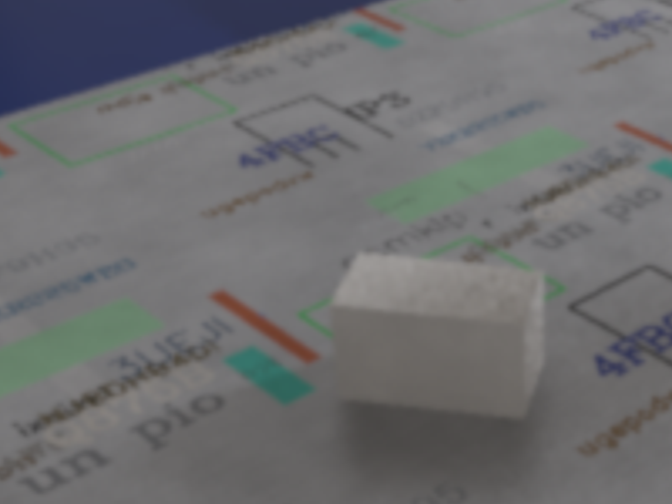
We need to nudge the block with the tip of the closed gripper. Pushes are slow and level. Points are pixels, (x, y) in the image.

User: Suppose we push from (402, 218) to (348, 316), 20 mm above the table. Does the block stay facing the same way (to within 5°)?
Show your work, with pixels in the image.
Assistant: In the image, it goes mostly down.
The center of mass is at (440, 334). Projected to the push's height, it's at (439, 317).
The push's line passes left of the center of mass.
Pushing down, left of the center of mass, turns it counterclockwise.
Answer: No.
